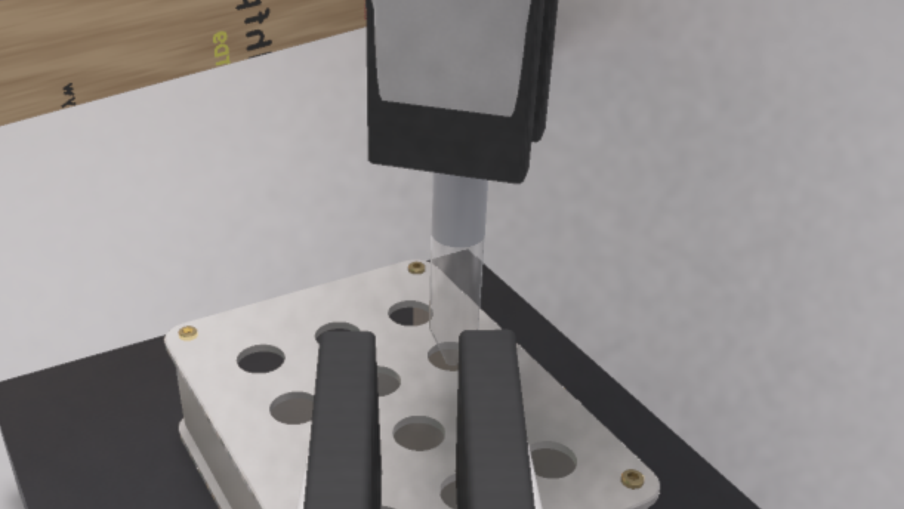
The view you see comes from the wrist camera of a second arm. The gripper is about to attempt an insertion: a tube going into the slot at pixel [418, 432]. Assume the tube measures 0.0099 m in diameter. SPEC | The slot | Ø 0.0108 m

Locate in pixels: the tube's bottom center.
[451, 361]

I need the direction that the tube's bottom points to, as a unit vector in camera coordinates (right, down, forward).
[-0.02, 0.81, 0.59]

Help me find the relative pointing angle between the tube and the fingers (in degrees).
0°

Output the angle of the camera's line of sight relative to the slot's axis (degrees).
48°

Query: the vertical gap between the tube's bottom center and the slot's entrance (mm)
11.4 mm

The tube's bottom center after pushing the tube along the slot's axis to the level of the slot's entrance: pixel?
[449, 404]

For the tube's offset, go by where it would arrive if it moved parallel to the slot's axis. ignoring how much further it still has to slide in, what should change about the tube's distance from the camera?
make it closer

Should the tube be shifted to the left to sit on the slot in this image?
Yes

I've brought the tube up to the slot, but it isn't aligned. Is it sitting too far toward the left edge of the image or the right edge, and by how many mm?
The right edge, 6.1 mm
